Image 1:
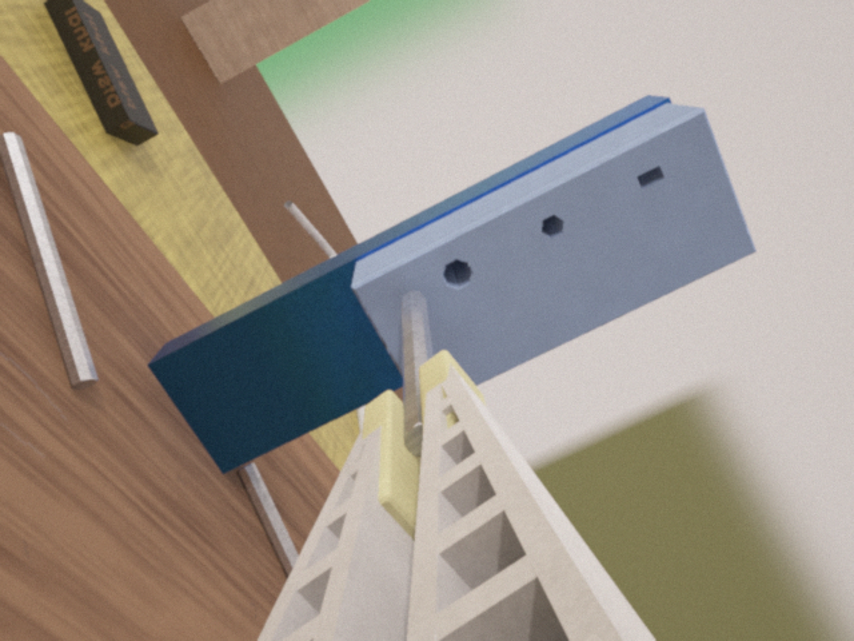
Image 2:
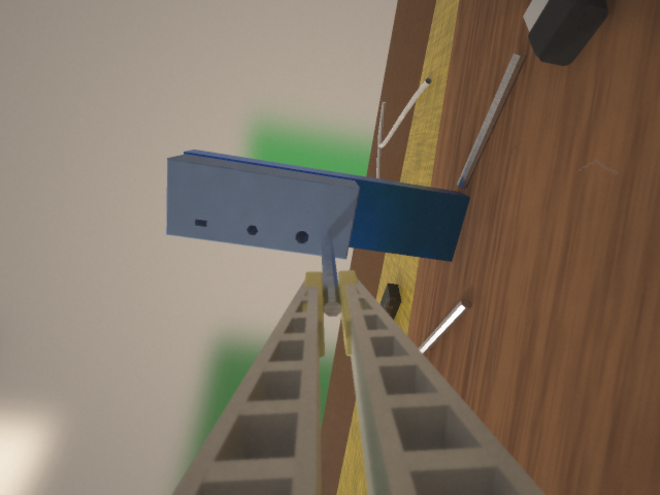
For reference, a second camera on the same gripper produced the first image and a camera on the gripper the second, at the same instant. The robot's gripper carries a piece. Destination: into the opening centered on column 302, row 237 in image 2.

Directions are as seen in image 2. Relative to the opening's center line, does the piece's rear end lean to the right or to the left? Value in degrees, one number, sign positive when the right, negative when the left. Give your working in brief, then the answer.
Tip at (326, 240)
50 mm back along its center line: (329, 275)
If it were straight, that would be at (329, 275)
The difference has a component of 0.0 px to the right
At about 2.26 px/mm, that's 0.0 / 2.26 = 0.0 mm
Its rear end leans asin(0.0 / 50) = 0° that way
=> 0
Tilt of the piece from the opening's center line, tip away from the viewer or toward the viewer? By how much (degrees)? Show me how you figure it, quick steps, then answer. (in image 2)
Tip at (326, 240)
50 mm back along its center line: (329, 275)
If it were straight, that would be at (329, 275)
The difference has a component of 0.0 px away from the viewer
At about 2.08 px/mm, that's 0.0 / 2.08 = 0.0 mm
Its rear end leans asin(0.0 / 50) = 0° that way
=> 0°
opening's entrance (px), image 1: (457, 274)
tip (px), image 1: (413, 301)
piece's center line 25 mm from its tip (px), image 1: (415, 332)
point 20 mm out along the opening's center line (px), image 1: (463, 295)
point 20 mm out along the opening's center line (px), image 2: (300, 248)
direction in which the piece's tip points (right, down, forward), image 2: [-0.04, -0.32, 0.95]
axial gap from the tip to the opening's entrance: 2.3 mm
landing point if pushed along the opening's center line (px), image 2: (326, 239)
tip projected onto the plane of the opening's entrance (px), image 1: (413, 299)
